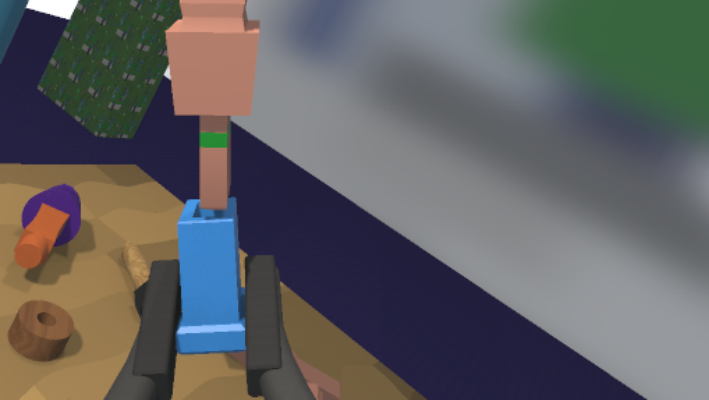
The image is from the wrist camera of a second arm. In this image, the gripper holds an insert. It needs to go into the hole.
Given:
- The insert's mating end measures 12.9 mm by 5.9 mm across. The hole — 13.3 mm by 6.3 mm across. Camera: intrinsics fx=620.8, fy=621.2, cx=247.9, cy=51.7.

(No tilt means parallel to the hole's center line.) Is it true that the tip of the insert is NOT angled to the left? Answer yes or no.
no
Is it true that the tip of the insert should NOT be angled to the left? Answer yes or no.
yes
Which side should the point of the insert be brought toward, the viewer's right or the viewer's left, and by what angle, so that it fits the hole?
The viewer's right, 3°
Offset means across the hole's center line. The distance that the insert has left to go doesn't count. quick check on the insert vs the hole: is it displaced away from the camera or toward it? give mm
toward the camera, 4.3 mm
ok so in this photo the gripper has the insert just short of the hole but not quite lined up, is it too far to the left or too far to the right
too far to the right
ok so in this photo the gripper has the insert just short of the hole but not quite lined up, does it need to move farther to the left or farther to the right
farther to the left
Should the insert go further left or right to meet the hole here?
left
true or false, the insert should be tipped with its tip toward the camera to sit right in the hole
true
